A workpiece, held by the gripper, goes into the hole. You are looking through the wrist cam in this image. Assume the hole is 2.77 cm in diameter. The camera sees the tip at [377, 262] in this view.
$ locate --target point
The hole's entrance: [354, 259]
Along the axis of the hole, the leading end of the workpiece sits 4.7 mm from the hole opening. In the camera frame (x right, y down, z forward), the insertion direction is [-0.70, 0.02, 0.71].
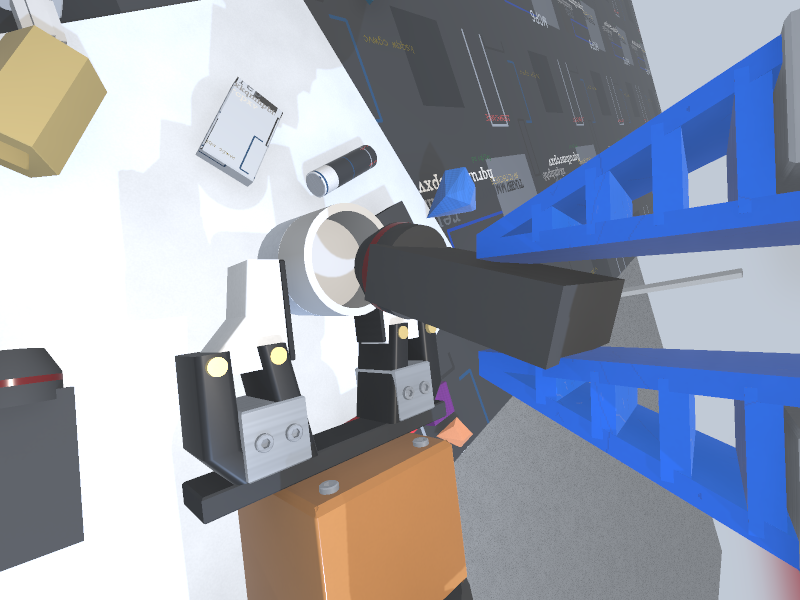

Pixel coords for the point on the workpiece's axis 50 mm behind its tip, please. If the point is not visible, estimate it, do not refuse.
[542, 306]
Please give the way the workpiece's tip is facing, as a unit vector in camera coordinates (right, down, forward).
[-0.68, -0.24, 0.69]
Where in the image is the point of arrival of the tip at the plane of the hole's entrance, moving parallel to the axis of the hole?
[367, 264]
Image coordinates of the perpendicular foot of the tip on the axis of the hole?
[364, 258]
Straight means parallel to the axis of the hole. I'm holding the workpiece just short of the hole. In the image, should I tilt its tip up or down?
Down
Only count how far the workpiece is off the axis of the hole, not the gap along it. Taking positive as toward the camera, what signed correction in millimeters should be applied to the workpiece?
+5 mm
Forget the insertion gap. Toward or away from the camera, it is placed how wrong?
Too far away from the camera
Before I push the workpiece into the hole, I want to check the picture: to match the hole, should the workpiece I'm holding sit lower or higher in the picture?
higher
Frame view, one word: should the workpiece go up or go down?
up
